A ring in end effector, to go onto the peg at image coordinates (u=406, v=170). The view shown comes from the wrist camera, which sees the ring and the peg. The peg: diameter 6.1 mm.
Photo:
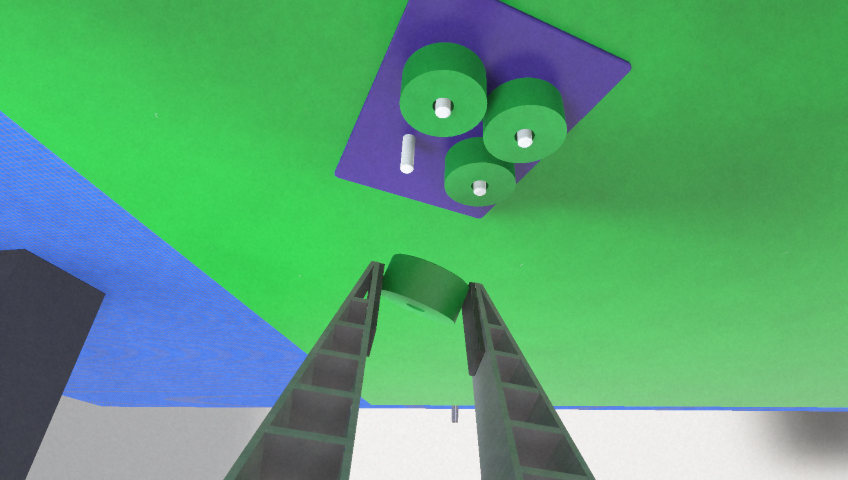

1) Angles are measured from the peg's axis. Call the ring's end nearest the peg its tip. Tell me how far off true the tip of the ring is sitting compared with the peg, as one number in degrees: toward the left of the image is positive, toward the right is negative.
-20°
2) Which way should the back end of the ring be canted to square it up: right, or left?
It should be canted right.
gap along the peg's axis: 4.8 cm
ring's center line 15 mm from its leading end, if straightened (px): (429, 304)
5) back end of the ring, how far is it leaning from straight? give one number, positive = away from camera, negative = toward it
+14°
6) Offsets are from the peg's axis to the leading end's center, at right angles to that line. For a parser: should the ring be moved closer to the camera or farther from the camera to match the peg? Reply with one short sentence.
It should be moved closer to the camera.
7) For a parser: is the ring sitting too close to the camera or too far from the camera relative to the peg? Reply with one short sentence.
It is too far from the camera.
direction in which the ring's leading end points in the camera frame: [0.39, -0.88, 0.27]
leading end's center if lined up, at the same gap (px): (399, 261)
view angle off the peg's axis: 51°
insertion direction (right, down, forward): [0.04, -0.86, 0.52]
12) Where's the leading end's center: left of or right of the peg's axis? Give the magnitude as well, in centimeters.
right, 1.3 cm
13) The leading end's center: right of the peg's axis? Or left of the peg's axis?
right
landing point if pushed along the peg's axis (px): (434, 183)
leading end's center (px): (430, 272)
